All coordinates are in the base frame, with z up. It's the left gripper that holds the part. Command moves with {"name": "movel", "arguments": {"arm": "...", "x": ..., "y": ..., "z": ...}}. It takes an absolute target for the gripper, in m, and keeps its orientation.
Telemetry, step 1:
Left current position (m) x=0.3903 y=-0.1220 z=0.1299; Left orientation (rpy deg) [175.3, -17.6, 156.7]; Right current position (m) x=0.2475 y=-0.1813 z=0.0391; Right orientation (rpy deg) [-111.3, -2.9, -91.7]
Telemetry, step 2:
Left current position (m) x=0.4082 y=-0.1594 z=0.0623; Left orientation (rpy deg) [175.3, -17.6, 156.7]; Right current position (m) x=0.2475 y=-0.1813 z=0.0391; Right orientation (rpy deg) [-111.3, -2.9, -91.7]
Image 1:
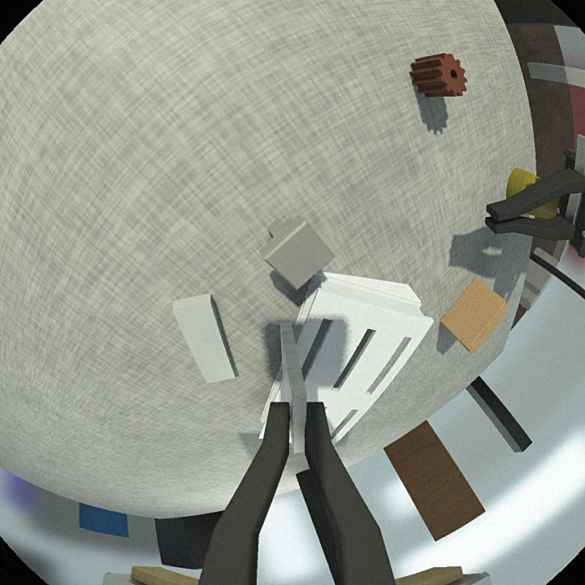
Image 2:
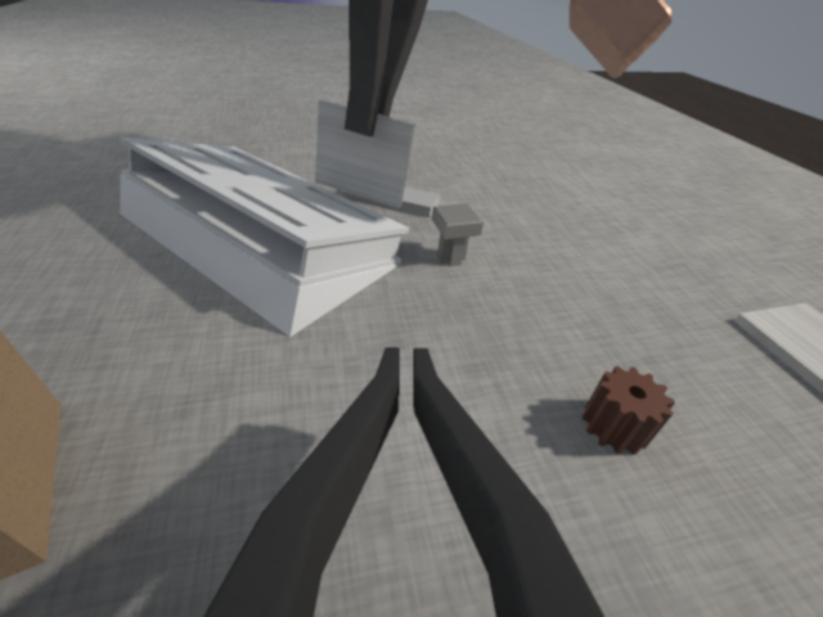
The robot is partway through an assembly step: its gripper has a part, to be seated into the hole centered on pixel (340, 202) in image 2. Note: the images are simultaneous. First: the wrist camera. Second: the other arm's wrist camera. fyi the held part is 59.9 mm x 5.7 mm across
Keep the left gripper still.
{"name": "movel", "arguments": {"arm": "left", "x": 0.4082, "y": -0.1594, "z": 0.0623}}
